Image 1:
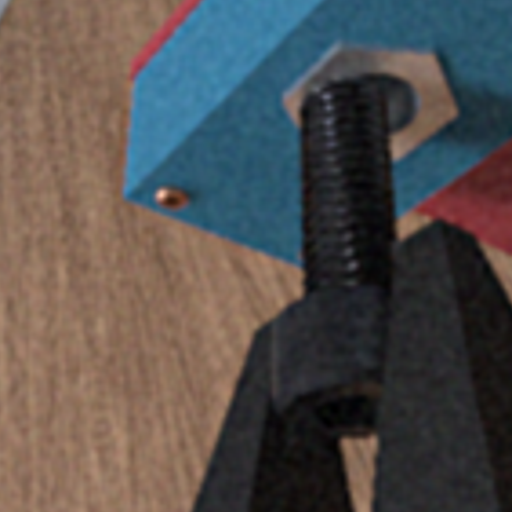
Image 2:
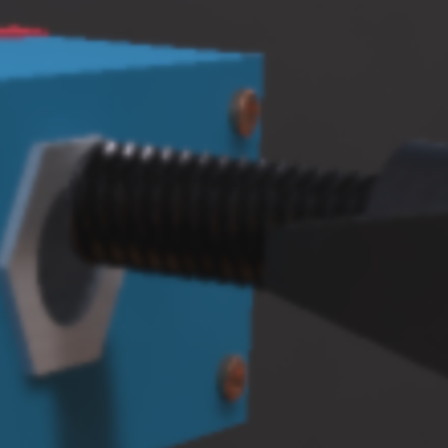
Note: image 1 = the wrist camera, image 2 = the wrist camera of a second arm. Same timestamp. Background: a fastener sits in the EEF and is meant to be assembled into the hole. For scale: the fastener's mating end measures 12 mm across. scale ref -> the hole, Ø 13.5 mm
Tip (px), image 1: (343, 106)
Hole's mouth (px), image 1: (371, 107)
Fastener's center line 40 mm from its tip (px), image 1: (357, 394)
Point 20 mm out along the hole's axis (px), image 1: (384, 229)
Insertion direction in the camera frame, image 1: [-0.02, -0.80, 0.60]
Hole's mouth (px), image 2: (72, 255)
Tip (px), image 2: (95, 203)
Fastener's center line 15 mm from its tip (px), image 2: (238, 222)
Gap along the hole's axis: 2.3 mm
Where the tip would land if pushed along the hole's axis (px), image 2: (73, 200)
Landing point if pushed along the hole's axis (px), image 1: (342, 93)
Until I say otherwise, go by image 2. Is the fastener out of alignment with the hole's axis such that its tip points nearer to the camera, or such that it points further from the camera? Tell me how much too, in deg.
Further, 3 deg
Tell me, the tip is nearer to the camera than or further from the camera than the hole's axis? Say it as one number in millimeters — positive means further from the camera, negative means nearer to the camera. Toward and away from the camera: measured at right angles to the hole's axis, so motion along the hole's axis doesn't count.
-0.8
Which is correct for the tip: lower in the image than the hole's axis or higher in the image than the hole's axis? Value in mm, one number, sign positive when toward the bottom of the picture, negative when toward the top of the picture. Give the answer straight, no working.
-5.0
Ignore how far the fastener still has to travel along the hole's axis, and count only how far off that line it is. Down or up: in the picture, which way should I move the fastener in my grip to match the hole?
down
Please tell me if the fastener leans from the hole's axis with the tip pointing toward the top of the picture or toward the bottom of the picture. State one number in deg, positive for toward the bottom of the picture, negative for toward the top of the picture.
-1
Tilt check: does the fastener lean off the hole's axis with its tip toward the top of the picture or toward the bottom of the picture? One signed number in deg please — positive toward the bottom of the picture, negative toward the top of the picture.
-1
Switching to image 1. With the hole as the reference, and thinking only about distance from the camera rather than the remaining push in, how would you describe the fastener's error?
Closer to the camera than the target
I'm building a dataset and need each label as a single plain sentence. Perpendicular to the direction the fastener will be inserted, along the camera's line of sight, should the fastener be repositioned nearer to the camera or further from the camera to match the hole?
It should be repositioned further from the camera.
